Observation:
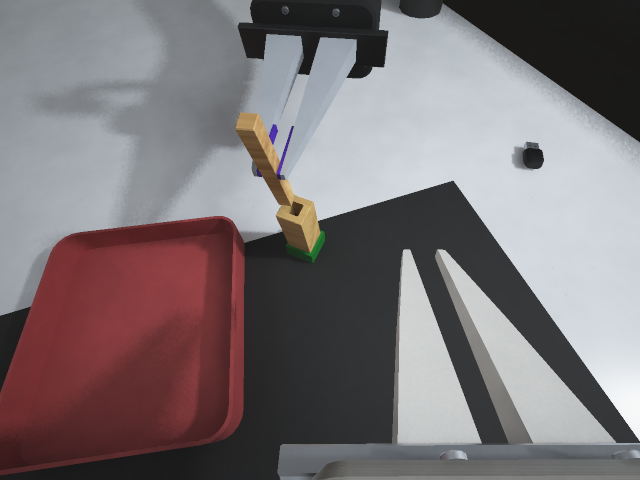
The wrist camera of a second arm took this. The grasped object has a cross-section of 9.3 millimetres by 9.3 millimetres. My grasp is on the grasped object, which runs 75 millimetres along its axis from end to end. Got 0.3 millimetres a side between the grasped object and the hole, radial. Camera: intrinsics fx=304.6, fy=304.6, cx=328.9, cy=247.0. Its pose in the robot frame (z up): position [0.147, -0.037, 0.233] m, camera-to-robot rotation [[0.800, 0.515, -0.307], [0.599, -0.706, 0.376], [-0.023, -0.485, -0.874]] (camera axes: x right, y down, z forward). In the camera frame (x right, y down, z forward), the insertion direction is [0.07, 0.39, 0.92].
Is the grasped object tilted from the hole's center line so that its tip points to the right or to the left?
right

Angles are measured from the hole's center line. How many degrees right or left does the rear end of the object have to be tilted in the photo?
3.5° right.

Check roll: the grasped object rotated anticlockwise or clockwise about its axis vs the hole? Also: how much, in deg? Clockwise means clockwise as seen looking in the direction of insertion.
anticlockwise, 13.4 degrees

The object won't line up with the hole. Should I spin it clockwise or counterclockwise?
Spin it 13.4° clockwise.

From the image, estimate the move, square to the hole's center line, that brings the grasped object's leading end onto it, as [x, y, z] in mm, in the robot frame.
[5.2, 0.1, -0.1]

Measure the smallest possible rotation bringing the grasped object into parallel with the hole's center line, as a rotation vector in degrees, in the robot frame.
[-5, -1, 0]

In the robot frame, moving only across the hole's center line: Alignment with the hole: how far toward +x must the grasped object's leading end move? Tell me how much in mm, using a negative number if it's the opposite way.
5.2

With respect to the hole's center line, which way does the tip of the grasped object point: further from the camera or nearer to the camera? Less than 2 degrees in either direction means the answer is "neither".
further

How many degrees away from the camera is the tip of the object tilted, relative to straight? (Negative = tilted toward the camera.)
3.9°

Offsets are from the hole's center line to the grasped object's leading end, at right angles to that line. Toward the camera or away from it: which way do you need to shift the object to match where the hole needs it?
Toward

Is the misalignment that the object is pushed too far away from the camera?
Yes

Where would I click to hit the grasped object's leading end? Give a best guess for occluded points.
(286, 199)

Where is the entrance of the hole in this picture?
(294, 208)

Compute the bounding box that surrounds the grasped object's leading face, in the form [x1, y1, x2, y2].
[279, 193, 293, 205]

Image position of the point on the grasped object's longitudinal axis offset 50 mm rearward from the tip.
(264, 154)

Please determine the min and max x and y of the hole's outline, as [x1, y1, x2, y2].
[284, 200, 304, 216]

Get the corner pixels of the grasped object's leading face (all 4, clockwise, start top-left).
(282, 193), (293, 194), (291, 205), (279, 204)

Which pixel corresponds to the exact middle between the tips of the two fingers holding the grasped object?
(268, 175)

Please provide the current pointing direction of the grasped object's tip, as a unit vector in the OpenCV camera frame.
[0.10, 0.31, 0.94]

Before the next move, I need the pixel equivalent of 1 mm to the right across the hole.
1.5

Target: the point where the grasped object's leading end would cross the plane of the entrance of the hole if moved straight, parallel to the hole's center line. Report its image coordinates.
(288, 204)

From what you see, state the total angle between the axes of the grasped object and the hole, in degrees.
5.3 degrees
